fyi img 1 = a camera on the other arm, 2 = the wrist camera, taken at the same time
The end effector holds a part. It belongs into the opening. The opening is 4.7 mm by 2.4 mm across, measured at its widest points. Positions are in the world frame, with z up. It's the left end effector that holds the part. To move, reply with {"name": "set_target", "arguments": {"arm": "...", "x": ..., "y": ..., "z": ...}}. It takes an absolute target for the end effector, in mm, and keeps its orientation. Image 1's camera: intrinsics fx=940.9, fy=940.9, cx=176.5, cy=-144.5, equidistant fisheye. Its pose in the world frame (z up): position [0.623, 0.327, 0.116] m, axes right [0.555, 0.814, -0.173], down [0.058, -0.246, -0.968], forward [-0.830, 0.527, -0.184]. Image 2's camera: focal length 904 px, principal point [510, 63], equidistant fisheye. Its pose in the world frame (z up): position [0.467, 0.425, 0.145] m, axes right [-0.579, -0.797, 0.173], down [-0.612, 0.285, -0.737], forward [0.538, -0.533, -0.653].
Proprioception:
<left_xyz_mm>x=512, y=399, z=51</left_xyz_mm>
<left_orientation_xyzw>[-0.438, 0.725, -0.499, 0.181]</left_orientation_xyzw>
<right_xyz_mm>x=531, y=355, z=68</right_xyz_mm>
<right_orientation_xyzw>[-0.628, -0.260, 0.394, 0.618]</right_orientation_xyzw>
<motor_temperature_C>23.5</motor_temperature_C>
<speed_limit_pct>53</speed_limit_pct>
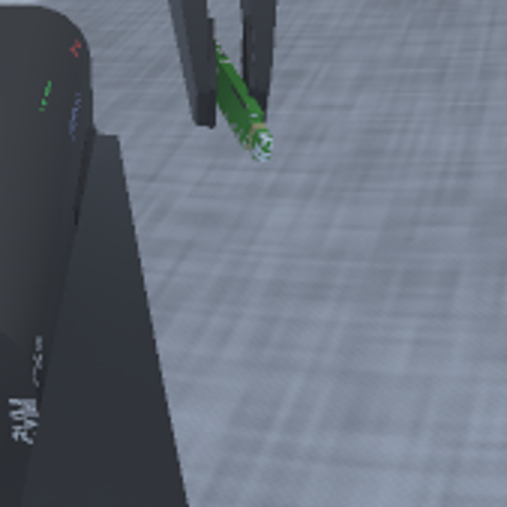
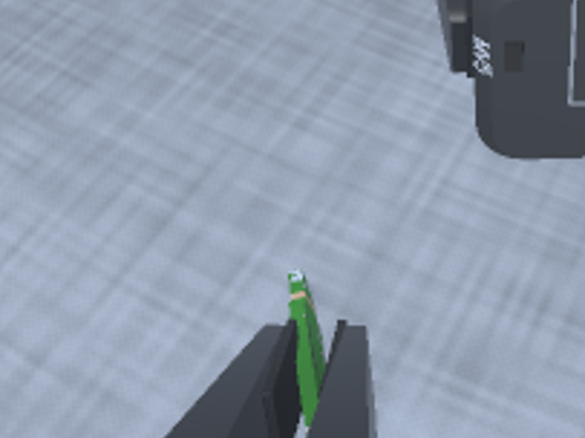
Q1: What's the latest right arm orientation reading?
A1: [-0.628, -0.260, 0.394, 0.618]
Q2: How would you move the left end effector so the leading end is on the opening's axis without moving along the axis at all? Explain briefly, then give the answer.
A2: Now at x=512, y=399, z=51
Move by x=-12, y=-20, z=26
x: 512 - 12 = 500
y: 399 - 20 = 379
z: 51 + 26 = 77
Answer: {"name": "set_target", "arguments": {"arm": "left", "x": 500, "y": 379, "z": 77}}
